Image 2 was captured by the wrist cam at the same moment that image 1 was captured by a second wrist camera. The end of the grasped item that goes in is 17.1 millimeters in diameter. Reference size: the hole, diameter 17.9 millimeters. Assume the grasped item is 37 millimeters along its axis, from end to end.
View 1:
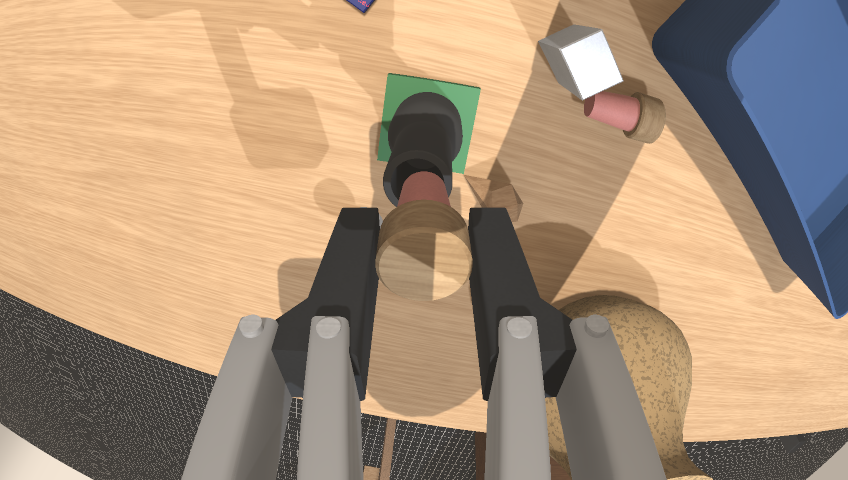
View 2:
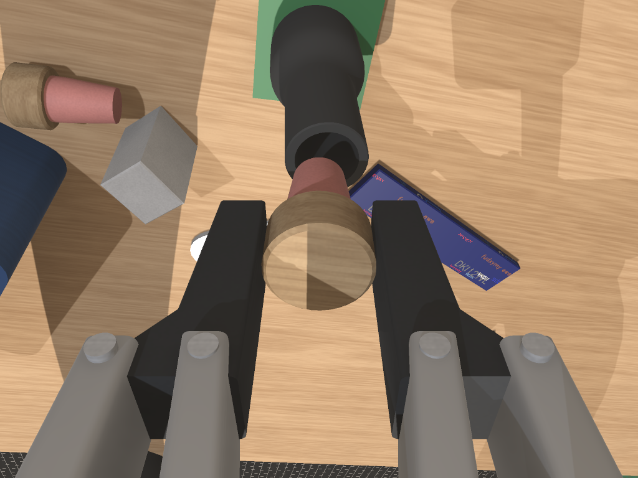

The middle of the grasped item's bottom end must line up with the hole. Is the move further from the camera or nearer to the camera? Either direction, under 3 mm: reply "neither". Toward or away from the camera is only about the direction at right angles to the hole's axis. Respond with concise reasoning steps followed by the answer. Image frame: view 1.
View 1: tip at (423, 190), hole at (417, 183)
View 2: tip at (319, 180), hole at (326, 160)
Let g be the gap along the axis, d the offset away from view 1's camera, and s the offset to the right in view 1
s ≈ 2.4 mm
In view 1 it looks 1.8 mm out along the axis: 0.4 g + 0.92 d - 0.02 s = 1.8
In view 2 it looks 5.0 mm out along the axis: 0.57 g - 0.8 d - 0.19 s = 5.0
Solving: g = 7.7 mm, d = -1.3 mm
=> neither
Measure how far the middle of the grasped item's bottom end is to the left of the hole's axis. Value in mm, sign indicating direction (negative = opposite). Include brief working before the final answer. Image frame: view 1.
Tip at (423, 190), hole at (417, 183)
Gap along the axis ≈ 7.7 mm
Pushed straight in, it lands at (425, 181)
Its miss has a component of 7.3 px to the right
Scale that way ≈ 3.02 px/mm
Offset = 7.3 / 3.02 = 2.4 mm
=> -2.4
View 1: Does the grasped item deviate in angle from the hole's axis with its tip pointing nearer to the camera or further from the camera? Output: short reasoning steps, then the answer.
Tip at (423, 190)
30 mm back along its center line: (423, 250)
If it were straight, that would be at (417, 239)
The difference has a component of 10.2 px further from the camera
At about 3.35 px/mm, that's 10.2 / 3.35 = 3.0 mm
Its rear end leans asin(3.0 / 30) = 6° that way, so its tip points nearer to the camera
=> nearer
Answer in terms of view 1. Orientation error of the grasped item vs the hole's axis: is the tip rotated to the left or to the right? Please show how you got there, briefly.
Tip at (423, 190)
30 mm back along its center line: (423, 250)
If it were straight, that would be at (417, 239)
The difference has a component of 7.6 px to the right
At about 3.93 px/mm, that's 7.6 / 3.93 = 1.9 mm
Its rear end leans asin(1.9 / 30) = 4° that way, so its tip points to the left
=> left
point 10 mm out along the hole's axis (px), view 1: (415, 196)
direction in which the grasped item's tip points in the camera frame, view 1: [0.00, -0.60, 0.80]
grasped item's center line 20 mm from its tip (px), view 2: (319, 223)
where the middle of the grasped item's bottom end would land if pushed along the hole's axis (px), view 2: (317, 163)
